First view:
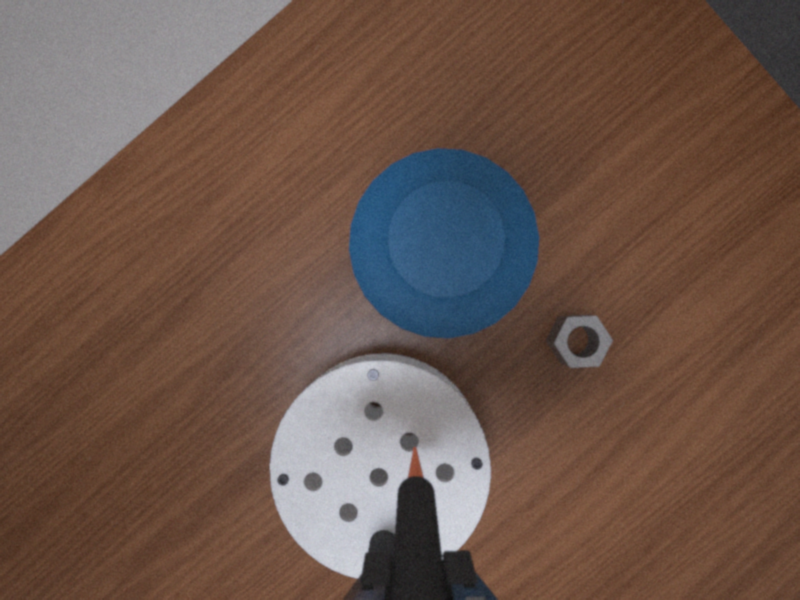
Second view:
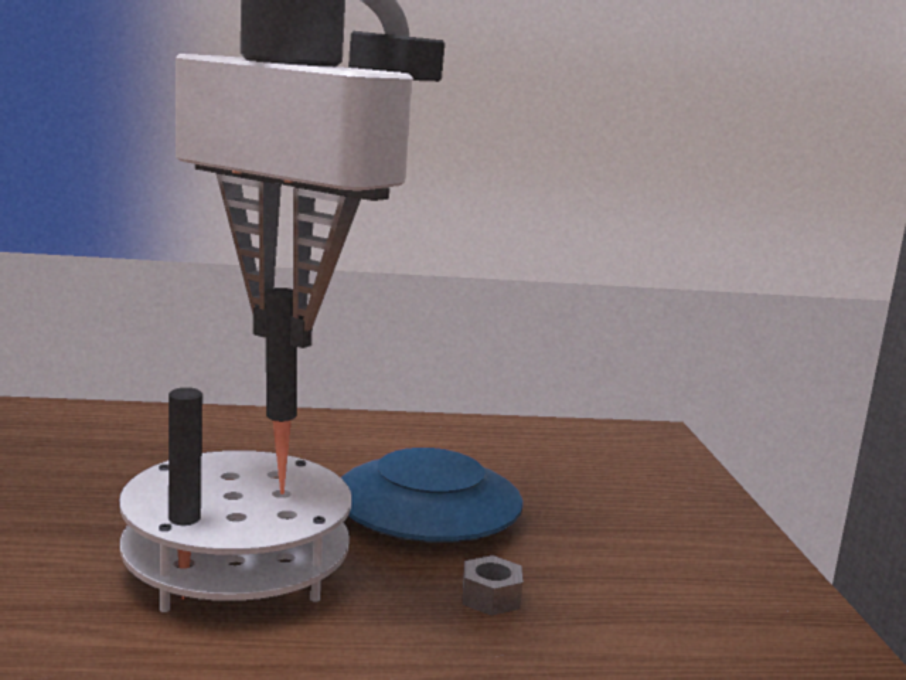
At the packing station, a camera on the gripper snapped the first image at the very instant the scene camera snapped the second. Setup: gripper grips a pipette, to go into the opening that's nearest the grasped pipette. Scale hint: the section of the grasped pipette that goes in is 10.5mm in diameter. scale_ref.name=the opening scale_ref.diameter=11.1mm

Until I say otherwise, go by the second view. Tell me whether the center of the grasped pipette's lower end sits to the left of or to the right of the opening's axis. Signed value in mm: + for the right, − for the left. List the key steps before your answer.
Tip at (282, 493), opening at (281, 494)
Gap along the axis ≈ 2.3 mm
Pushed straight in, it lands at (282, 497)
Its miss has a component of 0.8 px to the right
Scale that way ≈ 1.8 px/mm
Offset = 0.8 / 1.8 = 0.4 mm
So: 0.4
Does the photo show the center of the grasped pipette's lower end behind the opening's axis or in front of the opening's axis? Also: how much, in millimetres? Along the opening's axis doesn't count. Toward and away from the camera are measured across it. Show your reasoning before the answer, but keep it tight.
The second view: tip at (282, 493), opening at (281, 494)
The first view: tip at (414, 448), opening at (409, 442)
Let g be the gap along the axis, d the offset away from the second view's camera, and s the offset to the right in the second view
s ≈ 0.4 mm
In the second view it looks 0.3 mm out along the axis: 0.91 g + 0.42 d = 0.3
In the first view it looks 3.5 mm out along the axis: 0.34 g - 0.7 d - 0.63 s = 3.5
Solving: g = 2.3 mm, d = -4.2 mm
So: 4.2 mm in front
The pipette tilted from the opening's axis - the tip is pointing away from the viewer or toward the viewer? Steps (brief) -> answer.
Tip at (282, 493)
50 mm back along its center line: (281, 410)
If it were straight, that would be at (285, 409)
The difference has a component of 1.1 px toward the viewer
At about 0.64 px/mm, that's 1.1 / 0.64 = 1.7 mm
Its rear end leans asin(1.7 / 50) = 2° that way, so its tip points away from the viewer
So: Away
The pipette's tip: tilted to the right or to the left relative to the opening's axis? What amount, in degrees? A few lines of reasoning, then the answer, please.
Tip at (282, 493)
50 mm back along its center line: (281, 410)
If it were straight, that would be at (285, 409)
The difference has a component of 3.5 px to the left
At about 1.86 px/mm, that's 3.5 / 1.86 = 1.9 mm
Its rear end leans asin(1.9 / 50) = 2° that way, so its tip points to the right
So: 2° right
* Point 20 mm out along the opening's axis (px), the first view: (409, 455)
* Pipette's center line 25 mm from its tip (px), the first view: (415, 469)
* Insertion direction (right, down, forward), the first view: [0.02, 0.00, 1.00]
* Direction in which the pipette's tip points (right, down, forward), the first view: [0.03, -0.05, 1.00]
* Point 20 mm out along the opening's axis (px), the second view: (282, 461)
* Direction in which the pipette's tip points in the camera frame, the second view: [-0.05, 0.95, 0.31]
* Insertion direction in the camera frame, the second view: [-0.08, 0.96, 0.27]
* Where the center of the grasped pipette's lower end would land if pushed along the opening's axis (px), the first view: (414, 447)
